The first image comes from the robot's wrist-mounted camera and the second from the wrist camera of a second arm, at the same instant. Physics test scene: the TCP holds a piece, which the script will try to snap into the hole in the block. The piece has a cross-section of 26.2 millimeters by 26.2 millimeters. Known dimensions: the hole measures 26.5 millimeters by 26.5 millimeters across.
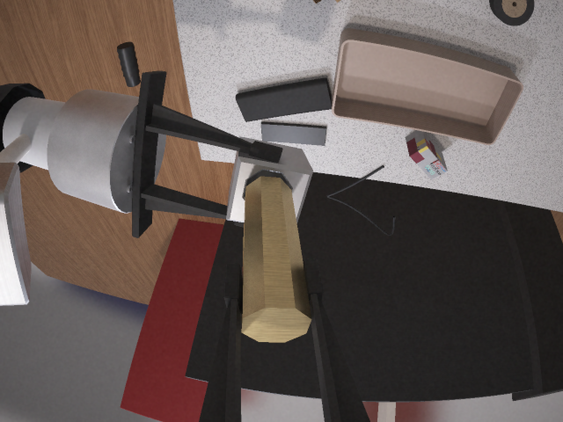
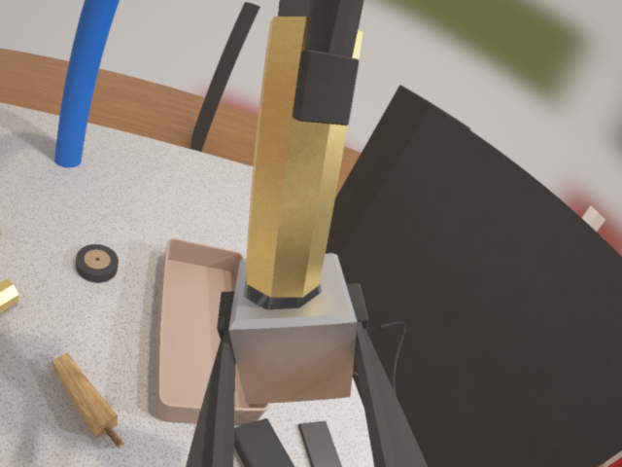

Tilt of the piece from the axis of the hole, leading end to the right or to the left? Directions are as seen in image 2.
left

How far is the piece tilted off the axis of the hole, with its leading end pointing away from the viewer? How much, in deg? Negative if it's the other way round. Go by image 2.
0

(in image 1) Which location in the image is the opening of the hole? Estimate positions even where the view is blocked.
(267, 192)

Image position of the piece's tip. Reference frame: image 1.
(267, 195)

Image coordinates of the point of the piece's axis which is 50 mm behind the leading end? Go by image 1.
(271, 259)

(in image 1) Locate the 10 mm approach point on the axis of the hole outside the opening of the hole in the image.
(268, 200)

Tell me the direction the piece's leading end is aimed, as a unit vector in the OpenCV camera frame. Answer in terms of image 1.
[-0.07, -0.62, 0.78]

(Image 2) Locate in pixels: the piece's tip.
(281, 276)

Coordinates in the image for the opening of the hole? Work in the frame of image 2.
(282, 285)

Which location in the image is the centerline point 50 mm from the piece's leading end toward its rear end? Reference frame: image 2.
(299, 140)

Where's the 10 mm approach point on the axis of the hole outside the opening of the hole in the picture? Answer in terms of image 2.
(280, 262)

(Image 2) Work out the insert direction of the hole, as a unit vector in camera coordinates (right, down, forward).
[0.02, 0.90, 0.45]

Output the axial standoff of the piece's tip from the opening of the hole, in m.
0.0041 m

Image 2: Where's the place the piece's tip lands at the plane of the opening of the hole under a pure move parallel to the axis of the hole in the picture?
(282, 285)

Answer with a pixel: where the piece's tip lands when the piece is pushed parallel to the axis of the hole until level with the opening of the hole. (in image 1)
(267, 192)

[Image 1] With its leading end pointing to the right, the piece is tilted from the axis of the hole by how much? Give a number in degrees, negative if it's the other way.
3
